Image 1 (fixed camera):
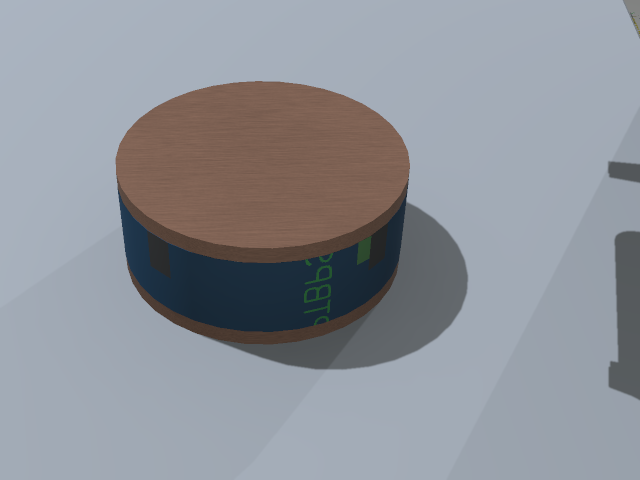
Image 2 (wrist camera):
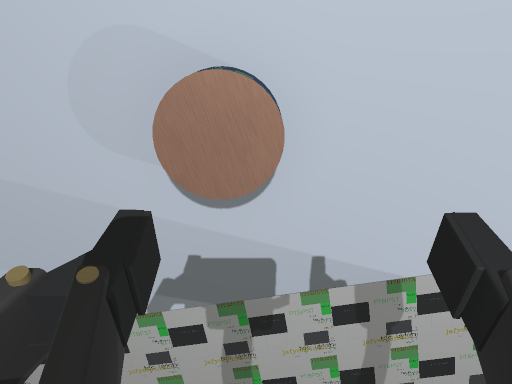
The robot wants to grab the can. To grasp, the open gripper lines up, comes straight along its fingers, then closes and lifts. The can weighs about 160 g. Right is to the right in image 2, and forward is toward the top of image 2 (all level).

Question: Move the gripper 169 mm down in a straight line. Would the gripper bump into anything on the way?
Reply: Yes.
